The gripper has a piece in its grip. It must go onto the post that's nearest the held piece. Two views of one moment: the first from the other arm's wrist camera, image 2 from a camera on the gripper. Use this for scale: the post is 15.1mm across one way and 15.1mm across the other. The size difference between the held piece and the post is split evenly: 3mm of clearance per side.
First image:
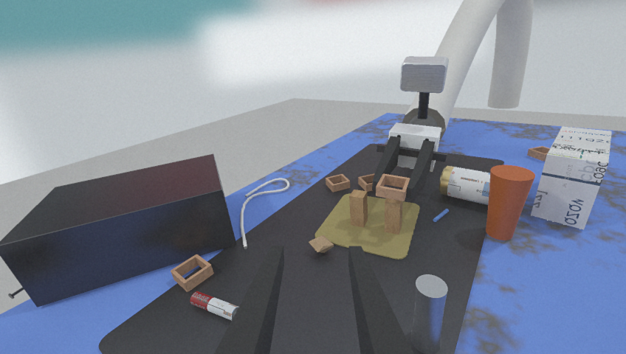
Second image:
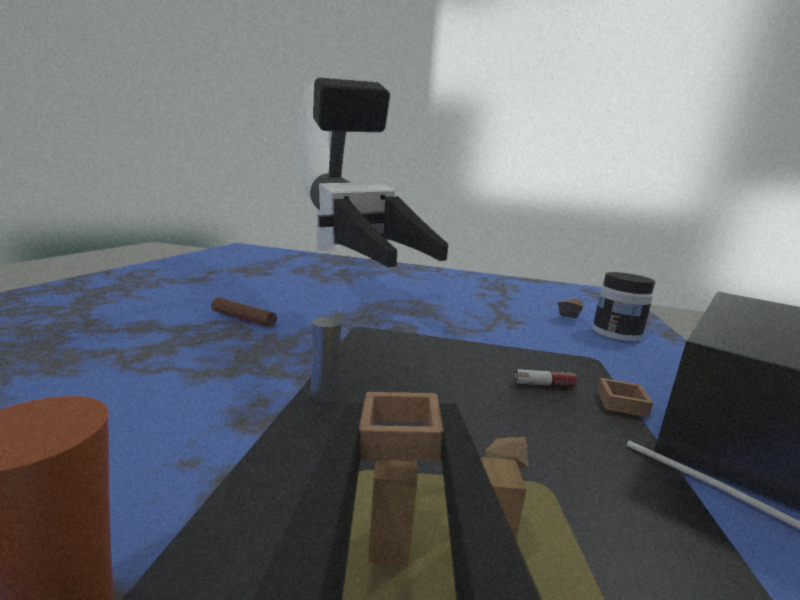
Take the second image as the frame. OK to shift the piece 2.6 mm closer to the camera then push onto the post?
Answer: Not yet. Tilt the piece's top 3.5° right and 2.9° closer to the camera, pivoting on its bottom. Then make that move, and push it straight on.
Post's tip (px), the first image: [393, 199]
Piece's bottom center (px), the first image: [392, 191]
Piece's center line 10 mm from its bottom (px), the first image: [393, 183]
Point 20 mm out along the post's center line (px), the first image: [394, 181]
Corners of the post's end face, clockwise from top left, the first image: [388, 194], [403, 196], [400, 203], [384, 201]
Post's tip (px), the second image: [396, 464]
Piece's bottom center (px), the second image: [400, 437]
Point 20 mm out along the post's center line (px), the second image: [400, 416]
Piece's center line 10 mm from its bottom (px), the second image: [401, 412]
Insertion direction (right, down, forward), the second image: [-0.08, 0.96, 0.28]
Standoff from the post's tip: 9.8 mm
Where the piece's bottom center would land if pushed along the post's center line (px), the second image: [398, 460]
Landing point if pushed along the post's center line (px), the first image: [392, 200]
